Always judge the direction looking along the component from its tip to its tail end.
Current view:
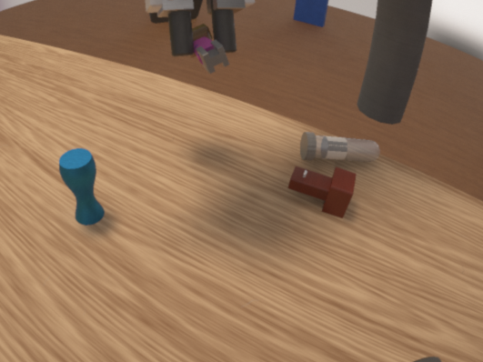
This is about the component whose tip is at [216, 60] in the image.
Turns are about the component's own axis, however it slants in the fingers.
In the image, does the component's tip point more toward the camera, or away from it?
toward
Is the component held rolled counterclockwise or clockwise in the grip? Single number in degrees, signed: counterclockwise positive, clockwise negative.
+22.6
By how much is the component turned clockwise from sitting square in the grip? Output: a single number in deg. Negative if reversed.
-22.6
